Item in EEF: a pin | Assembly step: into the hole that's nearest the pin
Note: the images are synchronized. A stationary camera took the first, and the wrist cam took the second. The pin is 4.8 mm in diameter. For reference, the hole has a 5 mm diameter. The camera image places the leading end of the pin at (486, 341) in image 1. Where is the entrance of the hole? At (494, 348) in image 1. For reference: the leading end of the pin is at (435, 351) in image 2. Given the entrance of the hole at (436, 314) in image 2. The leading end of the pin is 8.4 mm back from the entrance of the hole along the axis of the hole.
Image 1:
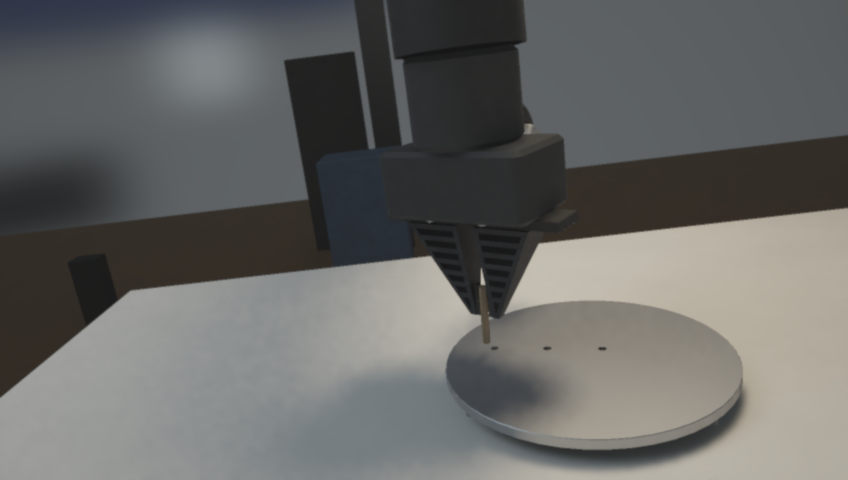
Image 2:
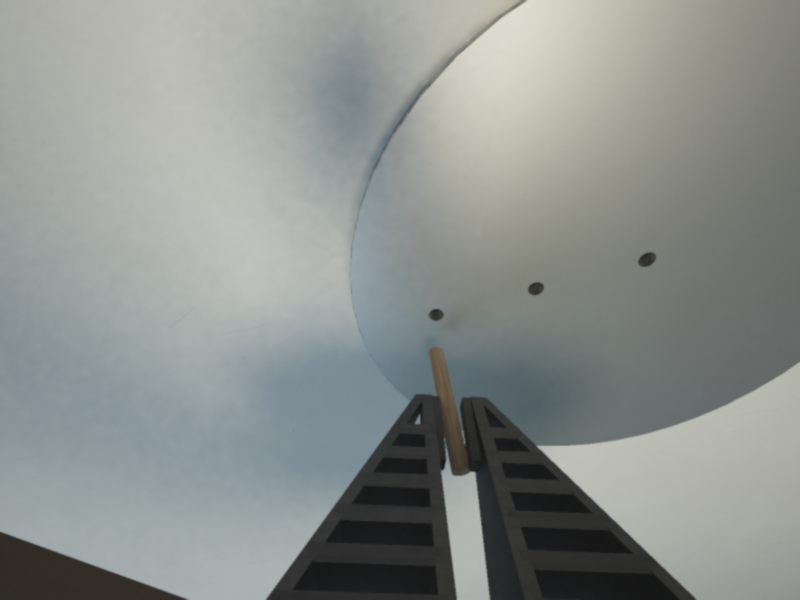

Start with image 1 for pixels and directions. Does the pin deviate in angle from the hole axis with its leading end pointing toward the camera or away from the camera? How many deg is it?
Away, 9°
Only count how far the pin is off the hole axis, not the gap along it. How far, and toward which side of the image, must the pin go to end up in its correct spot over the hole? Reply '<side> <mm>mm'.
right 5mm
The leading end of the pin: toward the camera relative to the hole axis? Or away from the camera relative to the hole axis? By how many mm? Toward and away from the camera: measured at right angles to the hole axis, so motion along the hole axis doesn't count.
Toward, 7 mm
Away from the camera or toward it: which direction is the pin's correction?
Away from the camera.
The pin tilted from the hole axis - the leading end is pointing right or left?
Left
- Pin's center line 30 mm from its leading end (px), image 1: (483, 299)
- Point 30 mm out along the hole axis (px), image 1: (490, 303)
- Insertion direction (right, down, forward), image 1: [0.12, 0.95, 0.29]
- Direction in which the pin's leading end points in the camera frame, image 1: [0.10, 0.90, 0.43]
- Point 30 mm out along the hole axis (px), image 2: (444, 384)
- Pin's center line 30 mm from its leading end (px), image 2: (454, 439)
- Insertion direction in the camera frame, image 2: [0.01, -0.58, 0.82]
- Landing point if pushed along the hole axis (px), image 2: (433, 334)
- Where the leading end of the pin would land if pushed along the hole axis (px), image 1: (487, 354)
